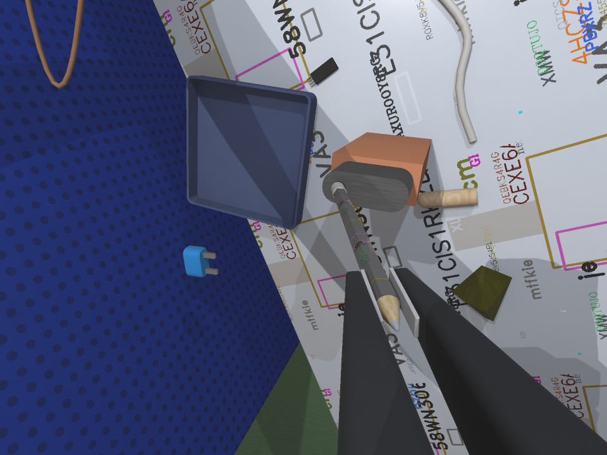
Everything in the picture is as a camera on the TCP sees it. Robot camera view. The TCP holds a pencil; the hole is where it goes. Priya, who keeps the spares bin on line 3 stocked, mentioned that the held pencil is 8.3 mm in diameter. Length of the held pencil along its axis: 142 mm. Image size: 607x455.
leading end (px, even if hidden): [337, 188]
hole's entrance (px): [338, 188]
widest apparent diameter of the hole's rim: 15 px
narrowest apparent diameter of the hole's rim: 14 px
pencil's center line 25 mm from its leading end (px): [342, 199]
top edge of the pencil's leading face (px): [337, 183]
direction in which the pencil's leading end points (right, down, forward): [-0.02, -0.35, 0.94]
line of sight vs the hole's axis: 21°
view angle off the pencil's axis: 16°
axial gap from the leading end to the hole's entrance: 1.3 mm
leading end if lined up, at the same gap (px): [338, 189]
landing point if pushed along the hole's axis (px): [338, 187]
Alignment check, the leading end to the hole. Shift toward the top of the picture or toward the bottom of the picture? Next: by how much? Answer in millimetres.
0.4 mm down
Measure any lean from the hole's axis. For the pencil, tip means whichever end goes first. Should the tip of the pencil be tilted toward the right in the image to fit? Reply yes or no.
yes
